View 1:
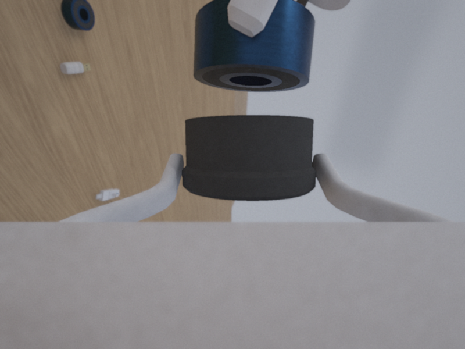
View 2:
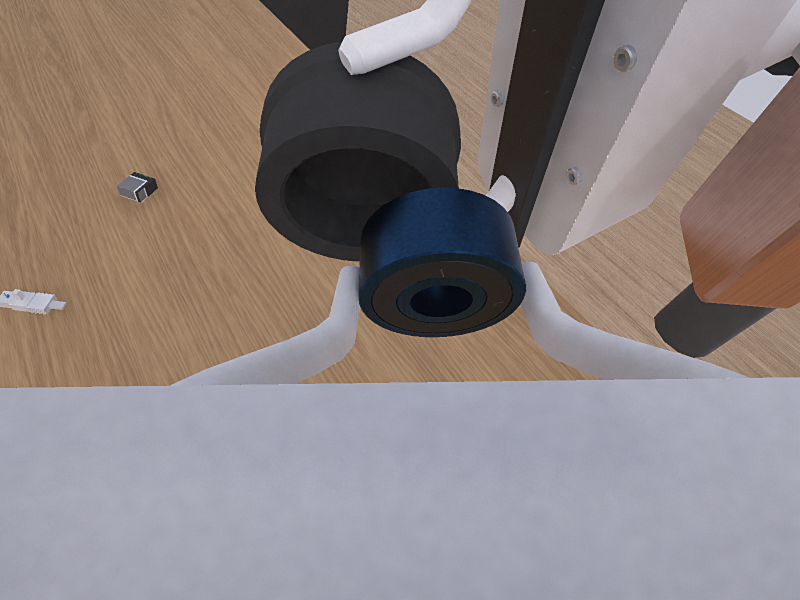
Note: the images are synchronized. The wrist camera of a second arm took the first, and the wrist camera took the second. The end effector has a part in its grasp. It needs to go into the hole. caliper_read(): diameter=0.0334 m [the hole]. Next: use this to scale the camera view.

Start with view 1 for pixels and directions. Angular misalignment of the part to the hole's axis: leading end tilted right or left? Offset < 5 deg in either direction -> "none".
none
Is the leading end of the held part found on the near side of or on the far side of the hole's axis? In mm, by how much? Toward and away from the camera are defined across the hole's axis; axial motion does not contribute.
near side, 17.1 mm
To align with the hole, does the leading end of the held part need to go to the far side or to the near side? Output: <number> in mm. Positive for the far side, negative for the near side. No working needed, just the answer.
17.1
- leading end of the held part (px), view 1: [250, 81]
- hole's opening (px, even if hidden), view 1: [248, 121]
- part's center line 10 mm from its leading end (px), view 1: [252, 44]
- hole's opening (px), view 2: [359, 208]
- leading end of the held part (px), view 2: [436, 243]
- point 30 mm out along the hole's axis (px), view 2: [353, 330]
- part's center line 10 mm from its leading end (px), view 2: [439, 282]
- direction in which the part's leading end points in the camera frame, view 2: [-0.02, -0.86, 0.51]
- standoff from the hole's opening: 10.1 mm
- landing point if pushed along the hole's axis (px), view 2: [434, 206]
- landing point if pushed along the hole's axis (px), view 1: [250, 116]
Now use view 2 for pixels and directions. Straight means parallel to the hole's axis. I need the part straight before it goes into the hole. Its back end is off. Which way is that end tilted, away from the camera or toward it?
Toward the camera.
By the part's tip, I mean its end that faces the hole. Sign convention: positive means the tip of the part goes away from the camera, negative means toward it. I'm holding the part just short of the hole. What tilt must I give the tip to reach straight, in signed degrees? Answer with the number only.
-4
